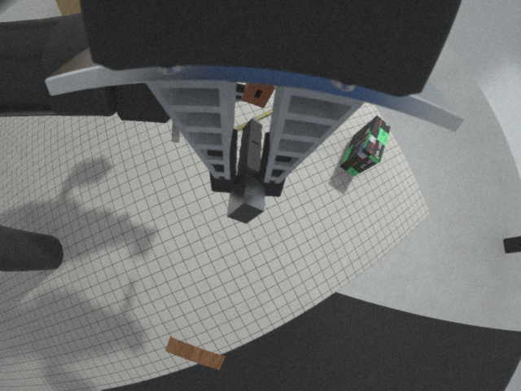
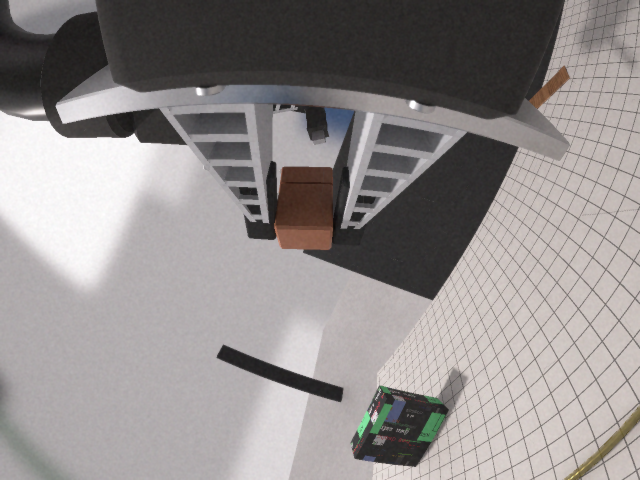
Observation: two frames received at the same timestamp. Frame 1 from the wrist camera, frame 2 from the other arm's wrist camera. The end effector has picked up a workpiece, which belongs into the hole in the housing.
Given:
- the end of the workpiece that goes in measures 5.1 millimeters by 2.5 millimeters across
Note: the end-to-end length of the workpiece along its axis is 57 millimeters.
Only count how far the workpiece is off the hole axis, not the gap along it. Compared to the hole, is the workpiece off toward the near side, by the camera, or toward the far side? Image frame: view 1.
Toward the far side, 3.5 mm.

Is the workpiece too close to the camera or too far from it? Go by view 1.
Too far

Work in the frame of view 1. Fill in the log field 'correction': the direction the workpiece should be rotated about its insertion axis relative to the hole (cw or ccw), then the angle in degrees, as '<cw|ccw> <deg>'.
ccw 13

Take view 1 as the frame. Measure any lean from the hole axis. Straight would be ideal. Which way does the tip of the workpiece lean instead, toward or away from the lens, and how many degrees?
Away from the lens, 5°

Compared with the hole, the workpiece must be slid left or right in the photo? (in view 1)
Right

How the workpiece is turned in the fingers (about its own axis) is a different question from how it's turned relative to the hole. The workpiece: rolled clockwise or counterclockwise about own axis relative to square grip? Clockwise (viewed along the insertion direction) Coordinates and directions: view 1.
clockwise

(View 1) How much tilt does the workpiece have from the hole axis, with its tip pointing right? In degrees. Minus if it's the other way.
-1
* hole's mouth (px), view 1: [258, 93]
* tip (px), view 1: [252, 120]
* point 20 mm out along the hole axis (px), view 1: [255, 114]
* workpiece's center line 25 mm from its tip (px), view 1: [250, 152]
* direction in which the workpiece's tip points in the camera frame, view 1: [0.03, -0.81, 0.59]
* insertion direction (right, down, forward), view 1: [0.06, -0.85, 0.52]
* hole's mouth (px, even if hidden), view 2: [307, 180]
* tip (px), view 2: [319, 141]
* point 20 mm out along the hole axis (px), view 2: [310, 143]
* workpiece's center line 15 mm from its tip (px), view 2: [316, 119]
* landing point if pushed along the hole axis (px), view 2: [317, 181]
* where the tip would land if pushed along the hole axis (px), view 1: [256, 98]

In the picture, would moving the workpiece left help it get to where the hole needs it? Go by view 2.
Yes
